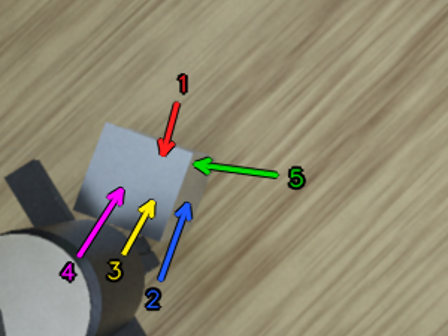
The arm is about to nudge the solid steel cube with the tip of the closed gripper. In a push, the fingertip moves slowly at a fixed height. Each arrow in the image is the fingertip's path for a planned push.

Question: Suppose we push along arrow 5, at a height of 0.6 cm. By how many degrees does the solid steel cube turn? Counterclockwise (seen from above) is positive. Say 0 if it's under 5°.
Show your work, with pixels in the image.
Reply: The push goes from (275, 175) to (196, 164).
In the image, it goes mostly left.
The center of mass is at (151, 181). Projected to the push's height, it's at (163, 181).
The push's line passes above the center of mass.
Pushing left, above the center of mass, turns it counterclockwise.
Answer: 30
